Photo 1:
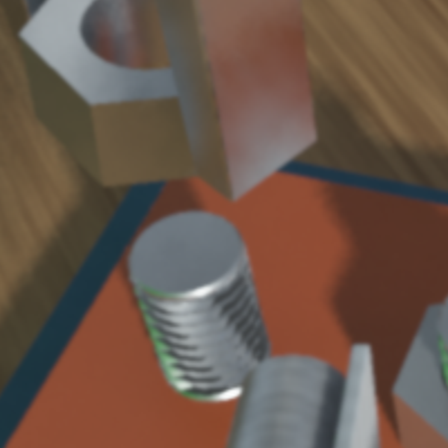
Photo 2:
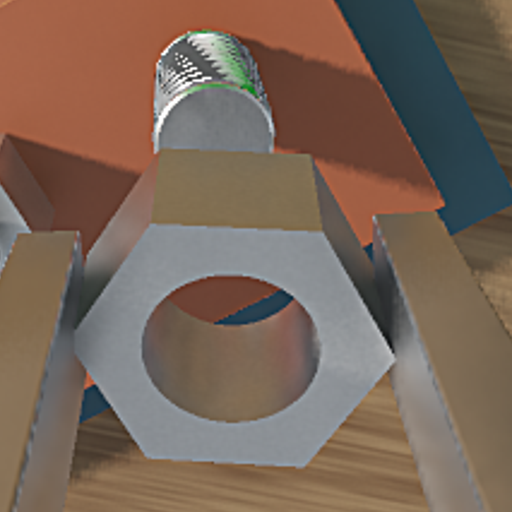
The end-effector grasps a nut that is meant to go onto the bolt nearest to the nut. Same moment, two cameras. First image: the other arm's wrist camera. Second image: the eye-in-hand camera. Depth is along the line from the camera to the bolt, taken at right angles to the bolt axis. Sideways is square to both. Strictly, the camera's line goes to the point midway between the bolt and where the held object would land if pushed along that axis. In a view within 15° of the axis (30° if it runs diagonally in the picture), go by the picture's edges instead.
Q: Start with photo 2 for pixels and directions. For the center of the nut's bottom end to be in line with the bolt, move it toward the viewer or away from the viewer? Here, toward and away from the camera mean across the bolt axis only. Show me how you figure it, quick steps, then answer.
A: Photo 2: leading end at [230, 260], bolt at [214, 141]
Photo 1: leading end at [160, 107], bolt at [185, 251]
Let g be the gap along the axis, d the offset away from photo 2's camera, and s the offset to the right in photo 2
s ≈ -0.2 mm
In photo 2 it looks 15.3 mm out along the axis: 0.4 g + 0.92 d = 15.3
In photo 1 it looks 22.6 mm out along the axis: 0.67 g + 0.39 d + 0.63 s = 22.6
Solving: g = 32.5 mm, d = 2.5 mm
So: toward
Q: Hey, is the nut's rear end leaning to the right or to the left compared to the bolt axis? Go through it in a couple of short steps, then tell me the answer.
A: Leading end at [230, 260]
10 mm back along its center line: [230, 310]
If it were straight, that would be at [236, 303]
The difference has a component of 6.7 px to the left
At about 8.39 px/mm, that's 6.7 / 8.39 = 0.8 mm
Its rear end leans asin(0.8 / 10) = 5° that way, so its leading end points to the right
So: left
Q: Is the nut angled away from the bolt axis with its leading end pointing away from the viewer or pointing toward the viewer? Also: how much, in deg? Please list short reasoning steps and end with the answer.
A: Leading end at [230, 260]
10 mm back along its center line: [230, 310]
If it were straight, that would be at [236, 303]
The difference has a component of 6.3 px away from the viewer
At about 7.5 px/mm, that's 6.3 / 7.5 = 0.8 mm
Its rear end leans asin(0.8 / 10) = 5° that way, so its leading end points toward the viewer
So: toward, 5°
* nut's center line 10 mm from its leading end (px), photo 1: [155, 59]
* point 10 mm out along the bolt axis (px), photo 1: [174, 212]
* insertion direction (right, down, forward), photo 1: [0.01, 0.68, 0.73]
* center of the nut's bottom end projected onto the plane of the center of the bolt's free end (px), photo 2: [216, 157]
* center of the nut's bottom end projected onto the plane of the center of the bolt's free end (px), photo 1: [198, 242]
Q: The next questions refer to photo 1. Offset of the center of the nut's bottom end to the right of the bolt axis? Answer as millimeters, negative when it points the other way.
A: 2.5
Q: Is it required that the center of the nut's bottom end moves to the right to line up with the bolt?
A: no
